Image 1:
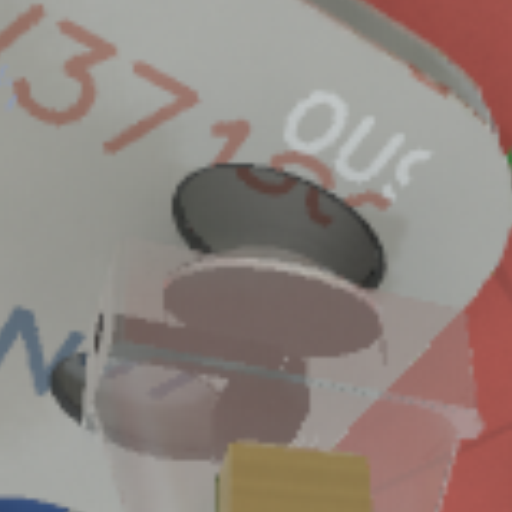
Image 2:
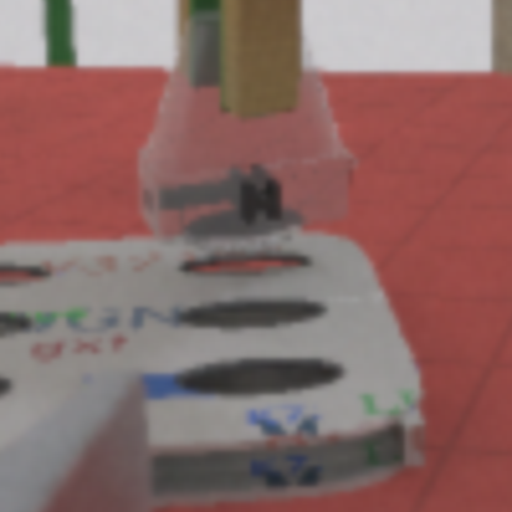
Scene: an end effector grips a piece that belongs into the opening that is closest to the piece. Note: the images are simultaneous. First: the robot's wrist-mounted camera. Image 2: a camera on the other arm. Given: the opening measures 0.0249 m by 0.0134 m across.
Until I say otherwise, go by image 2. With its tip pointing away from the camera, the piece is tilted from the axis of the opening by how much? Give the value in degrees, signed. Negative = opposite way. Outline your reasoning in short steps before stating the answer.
If it were straight, the piece would be seen about 73° from end-on
It's seen about 64° from end-on
Its rear end leans 73 - 64 = 9° closer to the camera, so its tip points farther from the camera
=> 9
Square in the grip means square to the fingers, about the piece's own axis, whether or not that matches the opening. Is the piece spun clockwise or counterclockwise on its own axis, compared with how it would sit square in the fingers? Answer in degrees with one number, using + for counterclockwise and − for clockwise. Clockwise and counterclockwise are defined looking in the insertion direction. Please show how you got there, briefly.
Across its tip, its midline runs from x=216, y=256 to x=272, y=248
Square in the fingers, that would run from x=217, y=258 to x=271, y=247
So it's rolled about 7° clockwise
=> -7
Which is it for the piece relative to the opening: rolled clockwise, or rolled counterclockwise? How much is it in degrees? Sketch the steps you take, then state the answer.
Across its tip, its midline runs from x=216, y=256 to x=272, y=248
Matched to the opening, that would run from x=214, y=253 to x=274, y=252
So it's rolled about 16° counterclockwise
=> counterclockwise, 16°
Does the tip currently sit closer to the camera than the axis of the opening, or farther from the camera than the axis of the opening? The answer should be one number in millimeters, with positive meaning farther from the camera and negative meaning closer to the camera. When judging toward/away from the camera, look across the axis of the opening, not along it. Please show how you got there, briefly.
Image 2: tip at x=244, y=252, opening at x=245, y=264
Image 1: tip at x=274, y=269, opening at x=281, y=239
Let g be the gap along the axis, d the offset away from image 2's camera, and s the offset to the right in image 2
s ≈ 0.0 mm
In image 2 it looks 2.3 mm out along the axis: 0.95 g + 0.3 d = 2.3
In image 1 it looks 3.0 mm out along the axis: 0.59 g - 0.59 d + 0.54 s = 3.0
Solving: g = 3.1 mm, d = -2.0 mm
=> -2.0
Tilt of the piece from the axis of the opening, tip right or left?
left
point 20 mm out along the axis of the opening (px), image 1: x=299, y=359
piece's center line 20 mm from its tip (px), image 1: x=278, y=415
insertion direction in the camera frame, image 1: [-0.07, -0.77, 0.63]
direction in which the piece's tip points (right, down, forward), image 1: [-0.01, -0.87, 0.50]
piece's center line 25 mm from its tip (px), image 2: x=244, y=134
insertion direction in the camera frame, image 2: [0.03, 0.99, 0.14]
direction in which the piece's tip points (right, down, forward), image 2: [-0.03, 0.95, 0.30]
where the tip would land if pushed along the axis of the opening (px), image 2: x=245, y=267
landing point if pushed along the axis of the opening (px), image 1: x=271, y=252
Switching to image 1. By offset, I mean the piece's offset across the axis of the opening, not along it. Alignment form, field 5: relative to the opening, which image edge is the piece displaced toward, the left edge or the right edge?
Left edge
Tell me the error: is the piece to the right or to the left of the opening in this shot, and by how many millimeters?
To the left, 1.3 millimeters
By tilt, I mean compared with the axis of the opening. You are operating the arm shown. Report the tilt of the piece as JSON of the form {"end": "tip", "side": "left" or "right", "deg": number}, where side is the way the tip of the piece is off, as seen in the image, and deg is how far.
{"end": "tip", "side": "right", "deg": 5}
